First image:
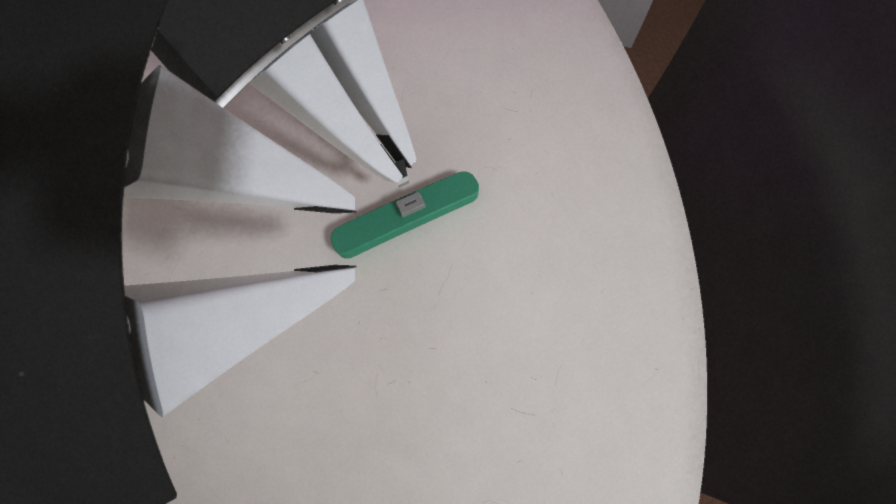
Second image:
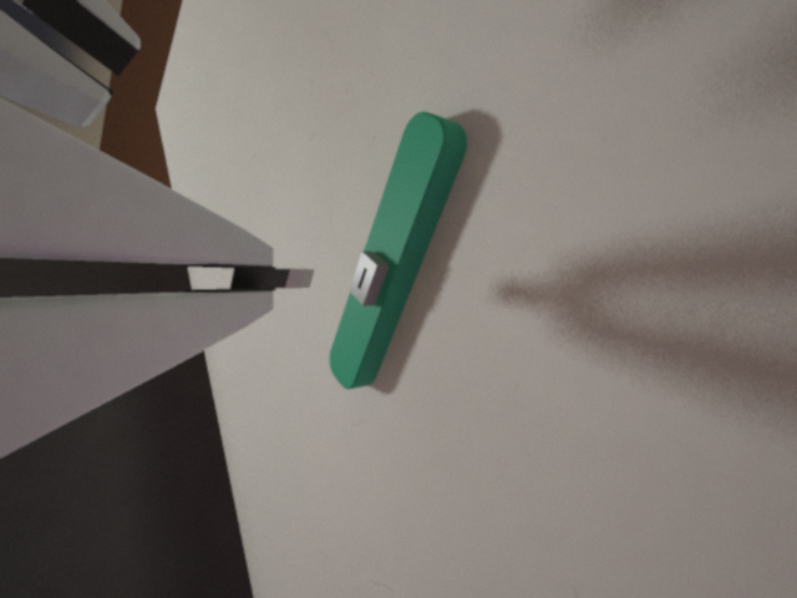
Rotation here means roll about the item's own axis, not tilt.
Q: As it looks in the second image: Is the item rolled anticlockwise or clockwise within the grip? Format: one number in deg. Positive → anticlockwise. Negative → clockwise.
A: -30
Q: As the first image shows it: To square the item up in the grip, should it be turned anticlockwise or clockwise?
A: anticlockwise
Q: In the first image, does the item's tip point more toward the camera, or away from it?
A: away
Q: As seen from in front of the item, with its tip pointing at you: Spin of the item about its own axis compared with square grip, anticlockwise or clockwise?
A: anticlockwise
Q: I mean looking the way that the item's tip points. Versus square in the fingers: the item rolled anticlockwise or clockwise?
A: clockwise
